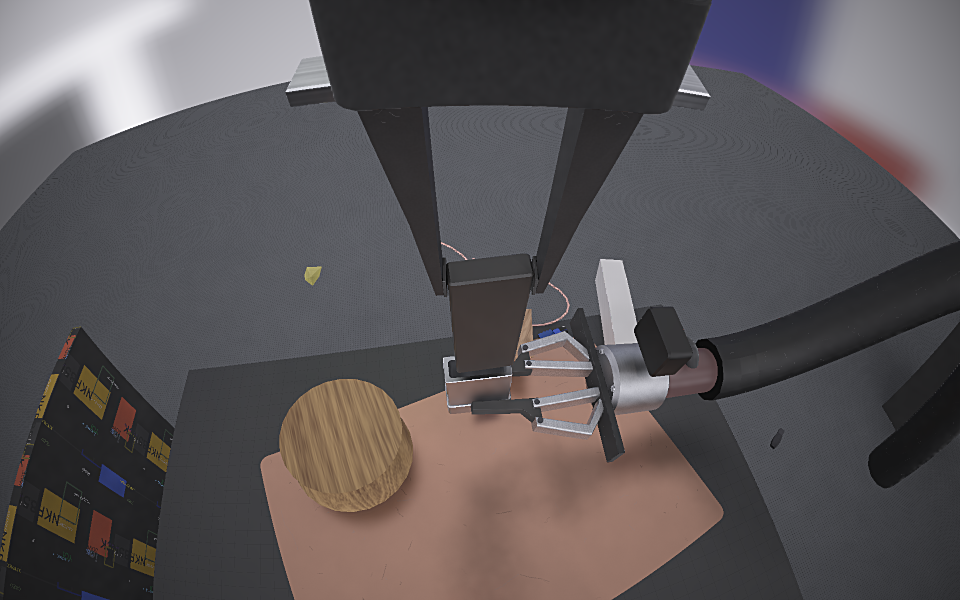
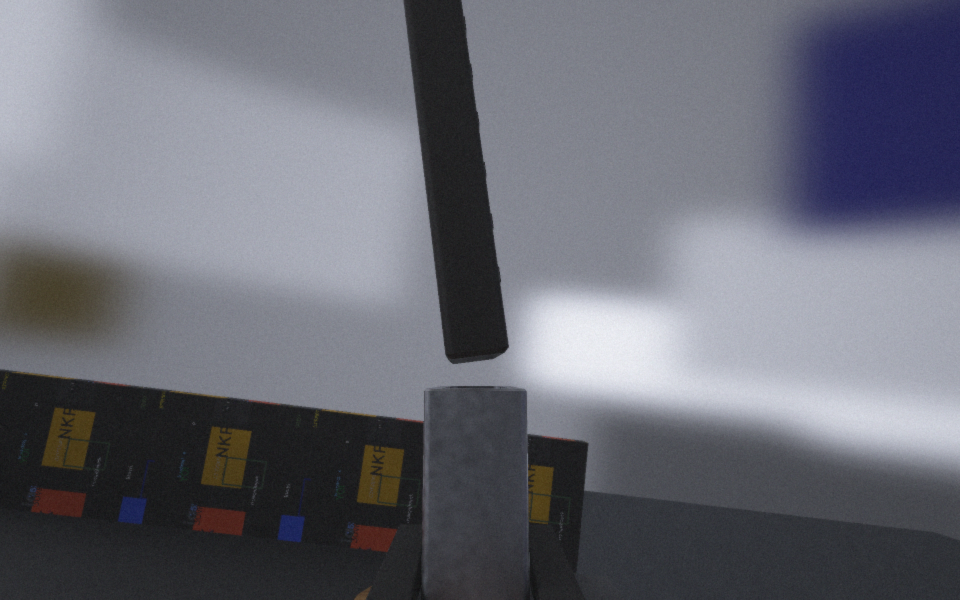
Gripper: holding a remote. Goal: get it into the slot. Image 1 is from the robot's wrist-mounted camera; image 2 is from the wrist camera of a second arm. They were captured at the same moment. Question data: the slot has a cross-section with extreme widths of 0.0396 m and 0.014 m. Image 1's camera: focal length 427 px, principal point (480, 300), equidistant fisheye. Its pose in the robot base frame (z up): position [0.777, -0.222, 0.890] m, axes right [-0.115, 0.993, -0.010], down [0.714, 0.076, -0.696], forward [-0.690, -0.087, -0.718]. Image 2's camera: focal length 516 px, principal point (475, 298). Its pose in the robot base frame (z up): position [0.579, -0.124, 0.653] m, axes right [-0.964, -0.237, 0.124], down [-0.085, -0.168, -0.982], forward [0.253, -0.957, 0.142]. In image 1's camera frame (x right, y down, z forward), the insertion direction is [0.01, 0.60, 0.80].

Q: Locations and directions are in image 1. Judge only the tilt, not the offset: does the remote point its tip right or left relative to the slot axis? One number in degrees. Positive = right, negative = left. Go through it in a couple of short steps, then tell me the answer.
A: Tip at (484, 360)
50 mm back along its center line: (486, 328)
If it were straight, that would be at (484, 319)
The difference has a component of 1.8 px right
At about 1.75 px/mm, that's 1.8 / 1.75 = 1.0 mm
Its back end leans asin(1.0 / 50) = 1° that way, so its tip points left
=> -1

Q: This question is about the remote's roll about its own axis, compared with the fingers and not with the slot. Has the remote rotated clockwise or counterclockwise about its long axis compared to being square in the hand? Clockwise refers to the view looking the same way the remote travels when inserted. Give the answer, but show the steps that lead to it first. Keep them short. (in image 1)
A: Across its tip, its midline runs from (457, 364) to (510, 357)
Square in the fingers, that would run from (457, 361) to (511, 360)
So it's rolled about 7° counterclockwise
=> counterclockwise

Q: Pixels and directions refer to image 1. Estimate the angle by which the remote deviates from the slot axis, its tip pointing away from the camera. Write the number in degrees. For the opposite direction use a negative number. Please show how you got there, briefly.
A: If it were straight, the remote would be seen about 29° from end-on
It's seen about 22° from end-on
Its back end leans 29 - 22 = 7° toward the camera, so its tip points away from the camera
=> 7

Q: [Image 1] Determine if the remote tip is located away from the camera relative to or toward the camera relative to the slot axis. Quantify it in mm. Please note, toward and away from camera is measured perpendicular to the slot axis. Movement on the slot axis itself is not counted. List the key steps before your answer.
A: Image 1: tip at (484, 360), slot at (477, 366)
Image 2: tip at (475, 359), slot at (475, 387)
Let g be the gap along the axis, d the offset away from image 1's camera, and s the offset to the right in image 1
s ≈ 4.7 mm
In image 1 it looks 3.4 mm out along the axis: 0.47 g + 0.88 d - 0.01 s = 3.4
In image 2 it looks 6.4 mm out along the axis: 1.0 g - 0.01 s = 6.4
Solving: g = 6.4 mm, d = 0.5 mm
=> away, 0.5 mm
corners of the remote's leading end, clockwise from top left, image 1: (456, 357), (509, 349), (512, 364), (458, 372)
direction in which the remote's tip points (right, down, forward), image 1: [-0.02, 0.50, 0.87]
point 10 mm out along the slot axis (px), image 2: (475, 345)
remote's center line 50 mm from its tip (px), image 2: (449, 157)
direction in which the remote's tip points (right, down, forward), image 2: [0.13, 0.98, -0.15]
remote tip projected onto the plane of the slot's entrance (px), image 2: (475, 387)
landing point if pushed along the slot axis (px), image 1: (484, 365)

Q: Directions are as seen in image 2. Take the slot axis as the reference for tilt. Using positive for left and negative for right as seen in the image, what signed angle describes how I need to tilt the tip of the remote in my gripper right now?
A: 7°

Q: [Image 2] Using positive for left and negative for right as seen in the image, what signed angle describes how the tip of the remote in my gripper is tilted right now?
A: -7°
